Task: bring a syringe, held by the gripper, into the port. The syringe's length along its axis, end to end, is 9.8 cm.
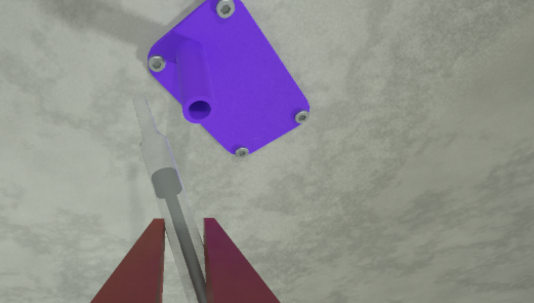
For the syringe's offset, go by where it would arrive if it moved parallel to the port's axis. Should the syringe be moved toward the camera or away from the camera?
away from the camera

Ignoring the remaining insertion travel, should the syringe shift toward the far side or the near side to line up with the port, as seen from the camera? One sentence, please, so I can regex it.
It should shift toward the far side.

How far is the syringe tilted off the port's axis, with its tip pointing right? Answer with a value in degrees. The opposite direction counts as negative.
-12

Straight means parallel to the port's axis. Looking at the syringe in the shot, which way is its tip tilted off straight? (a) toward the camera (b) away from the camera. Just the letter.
a

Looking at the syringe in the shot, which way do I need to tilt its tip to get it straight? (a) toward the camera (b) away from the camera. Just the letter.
b

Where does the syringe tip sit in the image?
[139, 98]

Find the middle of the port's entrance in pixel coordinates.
[199, 110]

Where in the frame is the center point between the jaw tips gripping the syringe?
[184, 227]

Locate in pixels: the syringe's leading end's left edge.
[132, 100]

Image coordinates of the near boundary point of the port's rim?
[199, 100]

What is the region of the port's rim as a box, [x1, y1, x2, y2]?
[187, 100, 210, 119]

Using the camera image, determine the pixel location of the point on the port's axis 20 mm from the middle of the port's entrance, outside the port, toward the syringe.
[205, 150]

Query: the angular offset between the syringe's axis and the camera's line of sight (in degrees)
51 deg

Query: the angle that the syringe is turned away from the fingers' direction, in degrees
41 deg

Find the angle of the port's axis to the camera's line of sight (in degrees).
39 deg

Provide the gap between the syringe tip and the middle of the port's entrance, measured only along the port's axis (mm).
3.8 mm

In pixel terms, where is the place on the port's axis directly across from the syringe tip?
[200, 117]

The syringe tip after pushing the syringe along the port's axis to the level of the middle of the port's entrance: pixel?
[138, 91]
